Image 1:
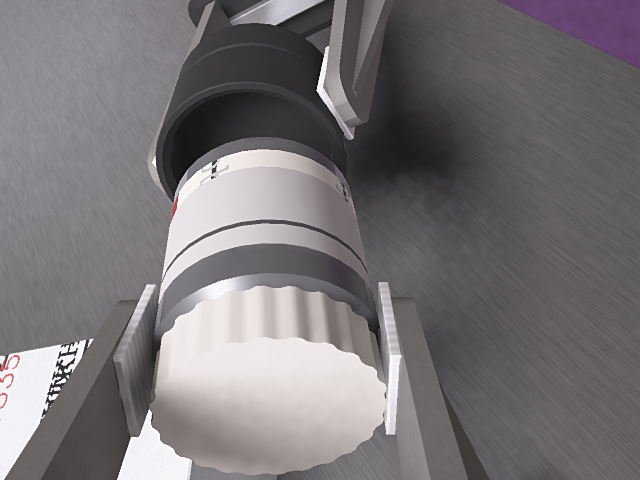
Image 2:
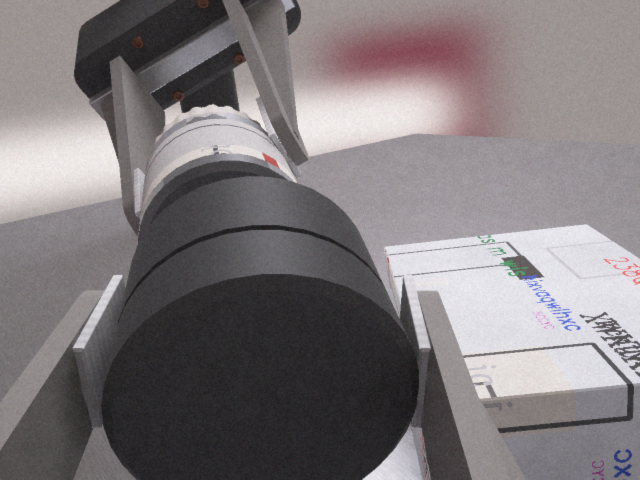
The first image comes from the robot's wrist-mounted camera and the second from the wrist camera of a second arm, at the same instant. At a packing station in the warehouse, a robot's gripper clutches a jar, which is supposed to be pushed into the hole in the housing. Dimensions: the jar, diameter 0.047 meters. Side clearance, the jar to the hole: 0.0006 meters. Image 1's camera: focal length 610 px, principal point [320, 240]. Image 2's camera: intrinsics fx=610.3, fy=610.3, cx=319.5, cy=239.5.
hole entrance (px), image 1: [252, 169]
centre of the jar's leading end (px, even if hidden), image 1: [264, 209]
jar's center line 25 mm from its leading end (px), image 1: [266, 274]
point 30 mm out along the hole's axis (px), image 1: [245, 236]
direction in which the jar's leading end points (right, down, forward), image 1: [-0.09, -0.65, 0.75]
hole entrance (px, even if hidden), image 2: [253, 286]
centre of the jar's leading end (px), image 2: [230, 247]
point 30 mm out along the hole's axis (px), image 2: [246, 228]
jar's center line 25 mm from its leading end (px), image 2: [223, 210]
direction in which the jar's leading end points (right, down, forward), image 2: [0.21, 0.44, -0.87]
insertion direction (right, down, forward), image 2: [0.15, 0.47, -0.87]
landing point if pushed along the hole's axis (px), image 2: [232, 291]
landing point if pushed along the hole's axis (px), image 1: [267, 164]
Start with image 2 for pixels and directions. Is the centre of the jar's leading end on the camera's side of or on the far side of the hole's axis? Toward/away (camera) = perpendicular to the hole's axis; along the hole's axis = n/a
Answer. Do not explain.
far side
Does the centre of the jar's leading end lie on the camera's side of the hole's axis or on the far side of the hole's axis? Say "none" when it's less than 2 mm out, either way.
none
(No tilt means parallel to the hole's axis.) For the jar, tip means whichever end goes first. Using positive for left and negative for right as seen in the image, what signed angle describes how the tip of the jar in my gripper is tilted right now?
-3°
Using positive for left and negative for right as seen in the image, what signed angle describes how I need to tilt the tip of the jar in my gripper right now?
3°
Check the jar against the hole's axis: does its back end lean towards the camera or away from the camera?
away
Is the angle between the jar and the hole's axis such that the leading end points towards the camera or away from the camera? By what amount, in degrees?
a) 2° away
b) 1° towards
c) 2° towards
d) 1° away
c
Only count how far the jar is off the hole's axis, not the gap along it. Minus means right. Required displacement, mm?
-4.9 mm
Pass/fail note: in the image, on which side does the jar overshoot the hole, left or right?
Left
